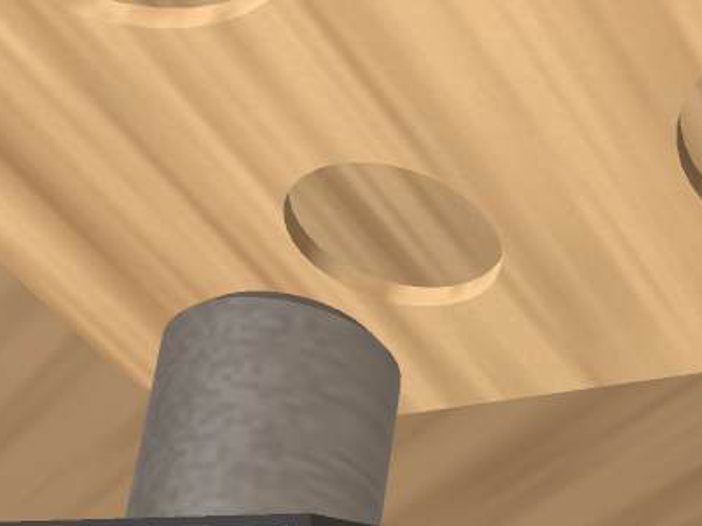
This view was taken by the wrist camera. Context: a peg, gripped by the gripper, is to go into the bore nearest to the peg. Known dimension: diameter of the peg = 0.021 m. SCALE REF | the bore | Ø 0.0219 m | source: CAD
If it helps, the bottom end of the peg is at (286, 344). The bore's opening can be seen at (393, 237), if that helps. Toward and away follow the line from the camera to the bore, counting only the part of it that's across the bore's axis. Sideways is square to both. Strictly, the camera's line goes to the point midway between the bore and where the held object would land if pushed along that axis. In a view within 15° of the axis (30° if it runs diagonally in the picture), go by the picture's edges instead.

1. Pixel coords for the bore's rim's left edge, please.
(284, 202)
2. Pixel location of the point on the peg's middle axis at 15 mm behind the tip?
(260, 491)
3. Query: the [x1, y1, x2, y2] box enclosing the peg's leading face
[188, 291, 381, 394]
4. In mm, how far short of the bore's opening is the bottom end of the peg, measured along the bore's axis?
21.1 mm
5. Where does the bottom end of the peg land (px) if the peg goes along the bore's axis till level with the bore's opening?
(338, 166)
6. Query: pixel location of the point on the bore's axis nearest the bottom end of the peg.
(347, 411)
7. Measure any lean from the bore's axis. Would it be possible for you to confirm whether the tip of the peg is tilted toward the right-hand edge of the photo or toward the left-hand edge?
It is tilted toward the left-hand edge.
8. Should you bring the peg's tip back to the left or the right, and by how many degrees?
The right, 5°
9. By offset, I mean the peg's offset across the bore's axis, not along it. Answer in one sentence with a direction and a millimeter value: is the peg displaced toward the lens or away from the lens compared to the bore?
It is displaced 8.1 mm toward the lens.
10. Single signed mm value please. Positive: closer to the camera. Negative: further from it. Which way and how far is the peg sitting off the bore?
8.1
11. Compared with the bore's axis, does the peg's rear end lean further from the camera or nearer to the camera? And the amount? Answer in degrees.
Further, 2°
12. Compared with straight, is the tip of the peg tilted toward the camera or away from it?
The tip is tilted 2° toward the camera.
